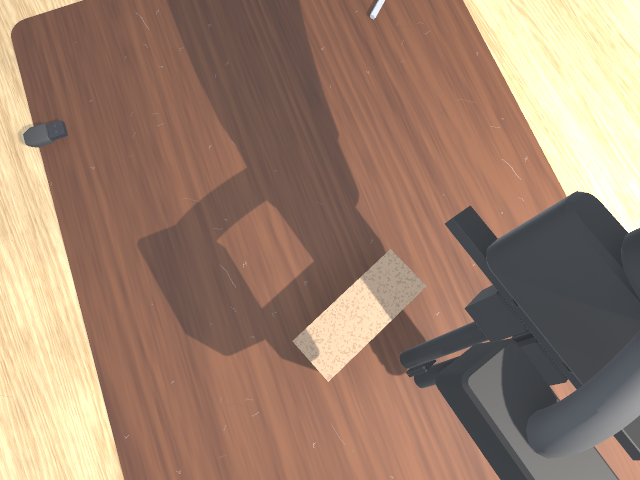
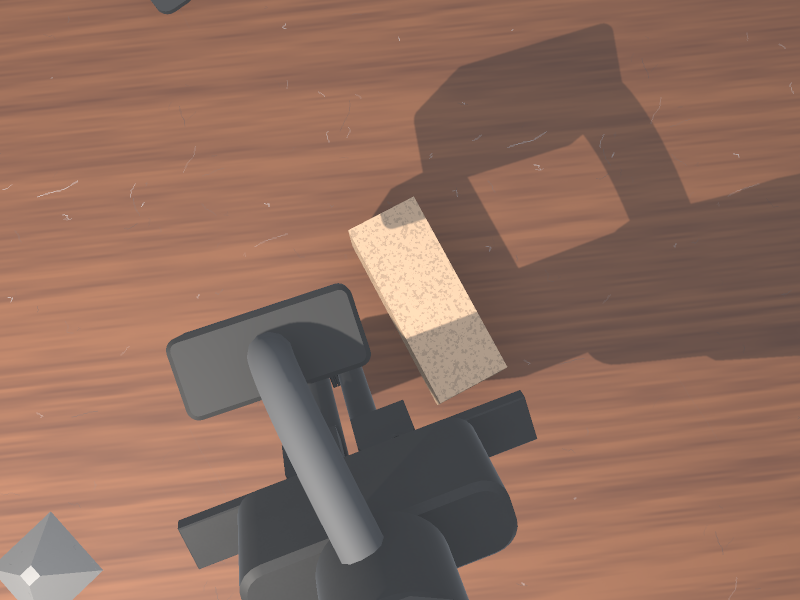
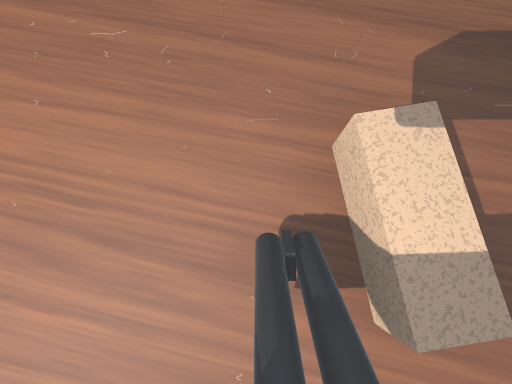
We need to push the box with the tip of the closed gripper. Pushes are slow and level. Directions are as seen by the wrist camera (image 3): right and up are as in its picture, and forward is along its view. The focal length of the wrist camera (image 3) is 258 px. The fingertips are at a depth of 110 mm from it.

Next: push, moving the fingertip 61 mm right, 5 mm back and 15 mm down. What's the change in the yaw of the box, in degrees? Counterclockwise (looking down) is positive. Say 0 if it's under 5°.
37
